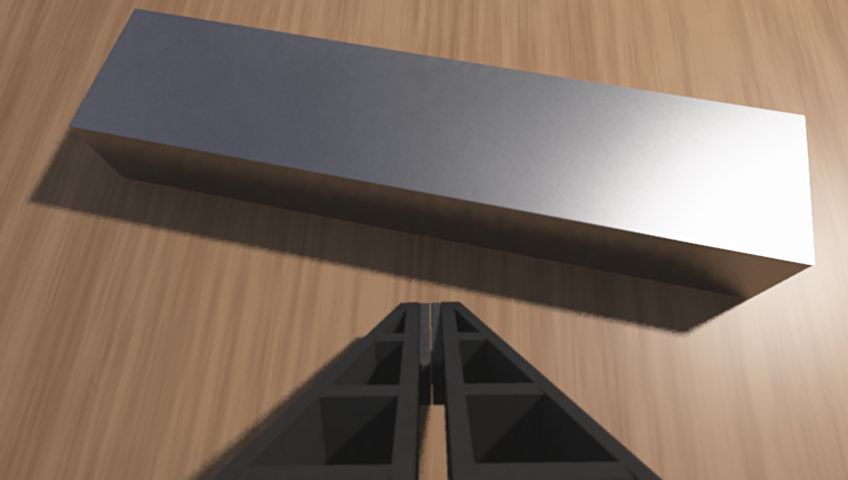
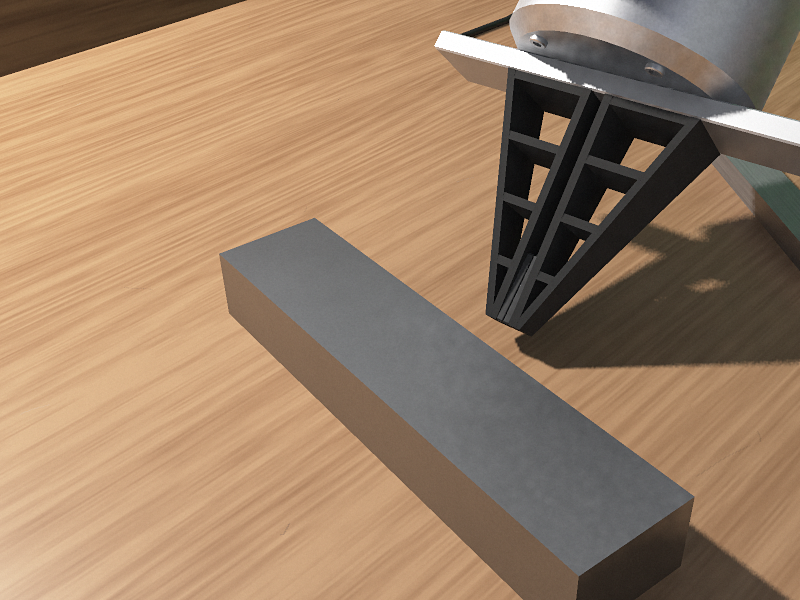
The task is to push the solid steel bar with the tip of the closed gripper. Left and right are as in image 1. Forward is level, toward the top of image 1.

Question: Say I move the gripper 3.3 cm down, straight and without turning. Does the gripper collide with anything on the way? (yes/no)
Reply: yes

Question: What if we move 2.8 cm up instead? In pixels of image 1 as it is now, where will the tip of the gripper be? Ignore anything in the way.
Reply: (429, 273)

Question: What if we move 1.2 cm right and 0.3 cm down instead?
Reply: (493, 324)

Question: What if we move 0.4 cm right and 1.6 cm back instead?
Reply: (453, 409)
